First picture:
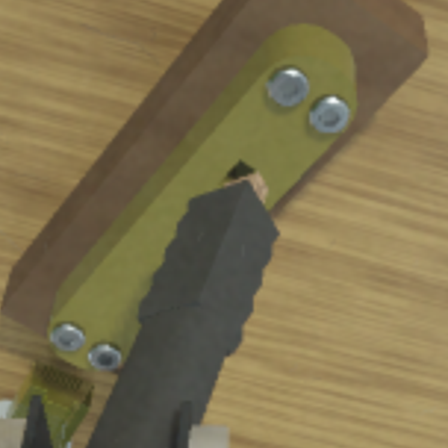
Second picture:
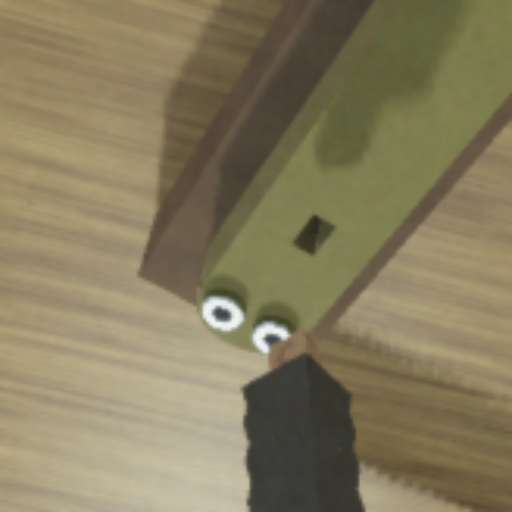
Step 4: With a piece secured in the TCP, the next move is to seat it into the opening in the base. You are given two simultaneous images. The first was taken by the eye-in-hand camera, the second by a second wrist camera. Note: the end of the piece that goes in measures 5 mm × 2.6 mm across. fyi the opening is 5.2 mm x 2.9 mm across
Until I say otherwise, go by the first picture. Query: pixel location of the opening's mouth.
[236, 177]
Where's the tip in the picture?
[246, 185]
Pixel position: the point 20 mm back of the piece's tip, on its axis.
[207, 280]
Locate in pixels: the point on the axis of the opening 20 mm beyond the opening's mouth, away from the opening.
[230, 269]
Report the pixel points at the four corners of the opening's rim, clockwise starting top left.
[239, 159], [256, 170], [233, 195], [217, 184]
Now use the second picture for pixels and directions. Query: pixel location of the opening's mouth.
[313, 235]
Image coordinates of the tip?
[293, 343]
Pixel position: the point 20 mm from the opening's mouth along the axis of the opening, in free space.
[288, 368]
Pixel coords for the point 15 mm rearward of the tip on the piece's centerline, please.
[301, 449]
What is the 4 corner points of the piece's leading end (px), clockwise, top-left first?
[267, 346], [304, 326], [318, 340], [282, 360]
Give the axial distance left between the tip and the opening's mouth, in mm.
10.5 mm
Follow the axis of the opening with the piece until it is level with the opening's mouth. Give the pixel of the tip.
[305, 277]
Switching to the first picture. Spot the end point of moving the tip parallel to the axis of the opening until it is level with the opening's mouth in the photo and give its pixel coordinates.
[249, 140]
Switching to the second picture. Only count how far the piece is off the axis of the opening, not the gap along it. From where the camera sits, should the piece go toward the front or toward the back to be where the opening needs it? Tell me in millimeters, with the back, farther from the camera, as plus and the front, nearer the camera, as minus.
-6.3 mm
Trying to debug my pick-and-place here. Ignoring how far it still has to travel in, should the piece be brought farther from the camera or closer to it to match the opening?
Closer
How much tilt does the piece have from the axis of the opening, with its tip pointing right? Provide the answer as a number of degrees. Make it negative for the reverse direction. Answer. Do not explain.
-11.1
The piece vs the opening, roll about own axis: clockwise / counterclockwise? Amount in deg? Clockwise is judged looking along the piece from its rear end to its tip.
clockwise, 24.8°
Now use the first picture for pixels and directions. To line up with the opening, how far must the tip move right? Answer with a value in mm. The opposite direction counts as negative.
-1.4
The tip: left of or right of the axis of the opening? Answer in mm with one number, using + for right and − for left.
1.4
